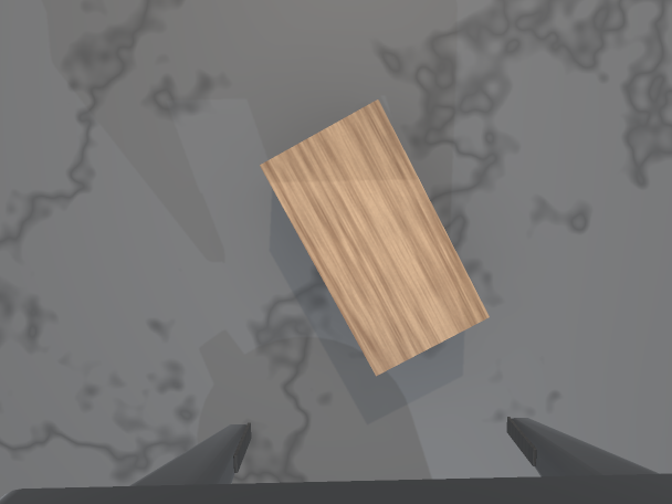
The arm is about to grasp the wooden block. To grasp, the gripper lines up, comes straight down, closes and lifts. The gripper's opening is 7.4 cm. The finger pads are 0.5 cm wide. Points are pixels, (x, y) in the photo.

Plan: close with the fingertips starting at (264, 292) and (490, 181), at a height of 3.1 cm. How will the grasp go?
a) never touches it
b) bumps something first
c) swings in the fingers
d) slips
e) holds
a
